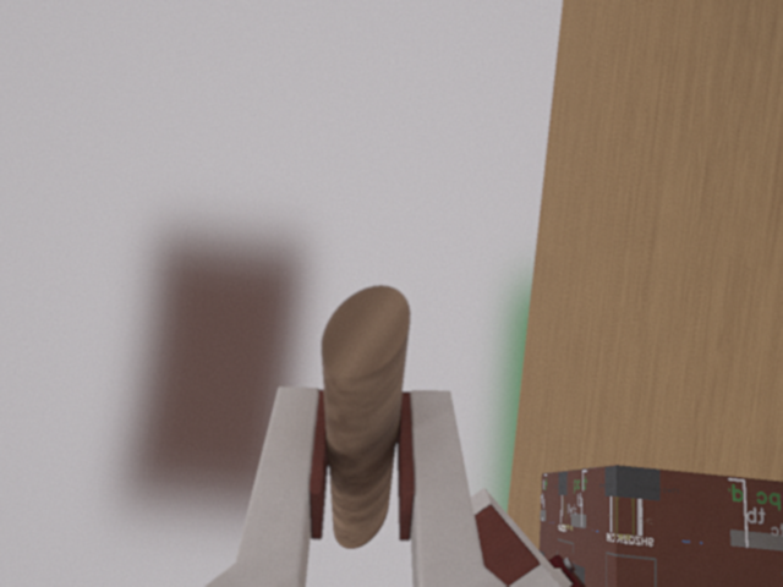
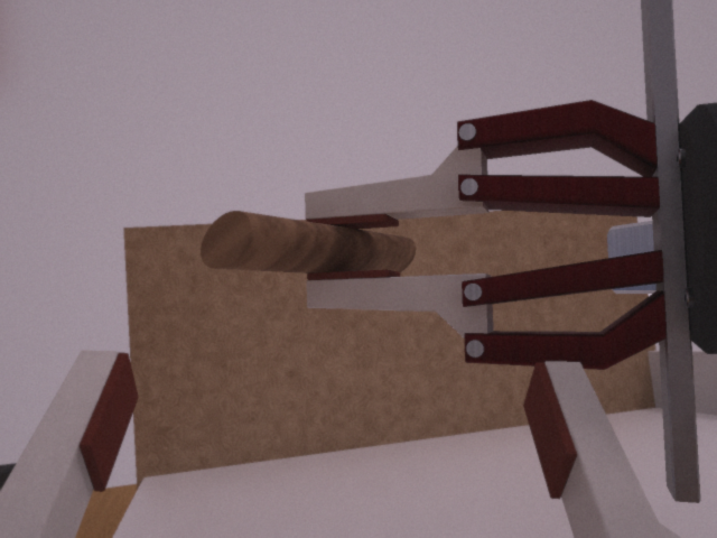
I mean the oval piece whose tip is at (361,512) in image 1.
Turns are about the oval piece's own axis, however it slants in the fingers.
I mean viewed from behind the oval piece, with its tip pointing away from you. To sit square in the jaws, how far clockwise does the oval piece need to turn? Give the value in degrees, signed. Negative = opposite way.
-27

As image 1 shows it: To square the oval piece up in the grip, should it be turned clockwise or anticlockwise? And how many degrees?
anticlockwise, 27°
